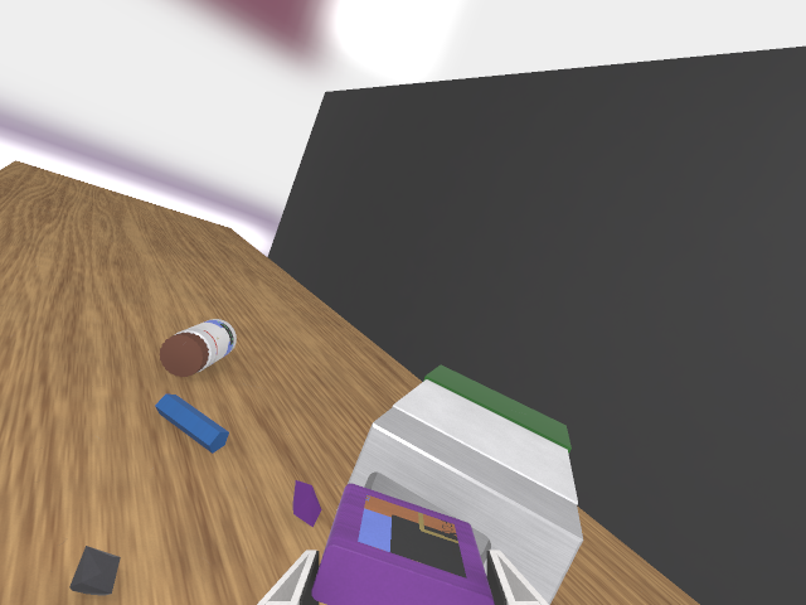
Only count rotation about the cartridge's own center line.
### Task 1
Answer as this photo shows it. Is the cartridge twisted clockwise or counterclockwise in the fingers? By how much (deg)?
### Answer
19° clockwise
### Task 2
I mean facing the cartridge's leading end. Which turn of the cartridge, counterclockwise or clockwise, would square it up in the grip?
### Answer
clockwise
